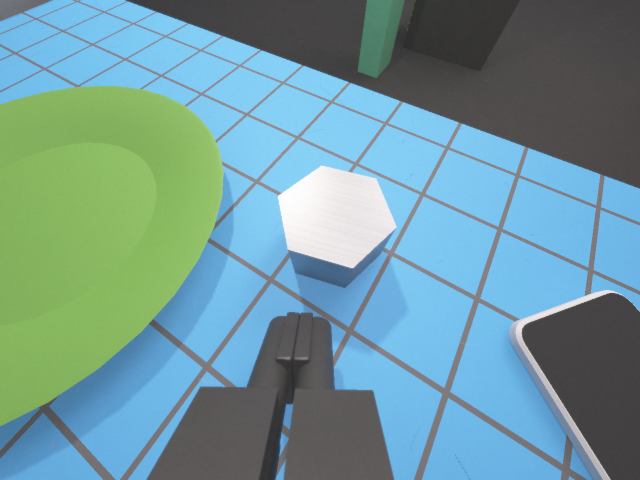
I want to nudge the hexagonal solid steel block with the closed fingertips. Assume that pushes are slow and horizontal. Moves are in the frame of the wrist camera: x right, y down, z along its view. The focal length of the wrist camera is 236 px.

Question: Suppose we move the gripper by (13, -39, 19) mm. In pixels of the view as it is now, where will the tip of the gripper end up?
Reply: (325, 252)

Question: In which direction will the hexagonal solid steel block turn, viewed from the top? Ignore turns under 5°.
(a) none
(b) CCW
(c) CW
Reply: a
